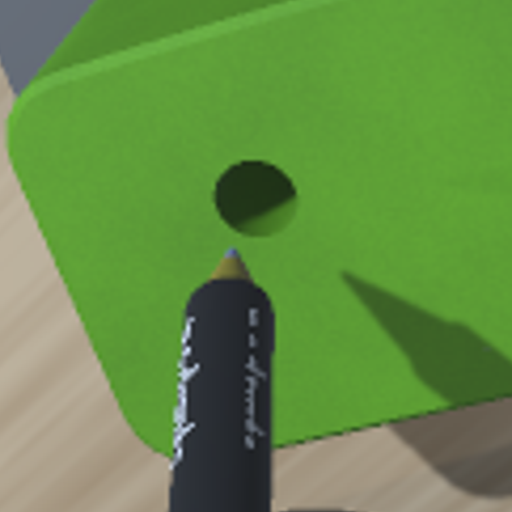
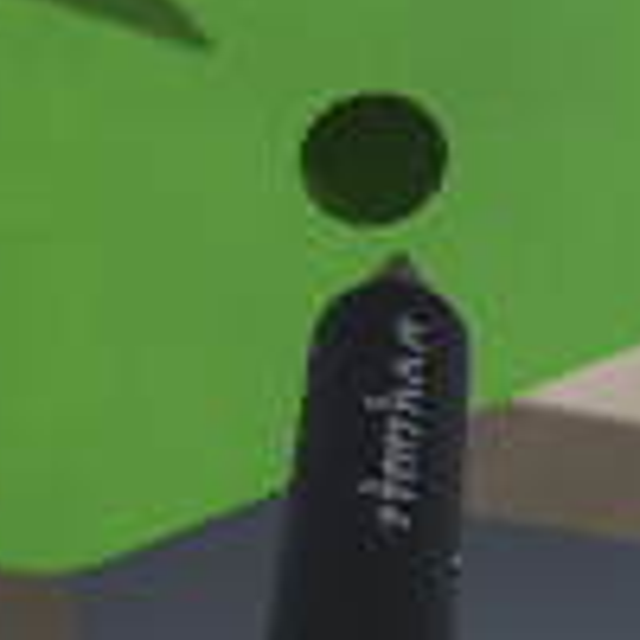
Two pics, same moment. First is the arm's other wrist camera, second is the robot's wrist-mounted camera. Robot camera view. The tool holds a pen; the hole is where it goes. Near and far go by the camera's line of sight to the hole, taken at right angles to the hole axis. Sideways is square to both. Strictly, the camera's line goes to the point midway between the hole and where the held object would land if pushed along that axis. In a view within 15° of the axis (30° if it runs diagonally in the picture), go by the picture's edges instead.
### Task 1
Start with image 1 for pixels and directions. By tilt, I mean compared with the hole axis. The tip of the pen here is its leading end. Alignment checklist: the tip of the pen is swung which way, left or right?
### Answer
left

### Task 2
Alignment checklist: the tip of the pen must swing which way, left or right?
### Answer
right
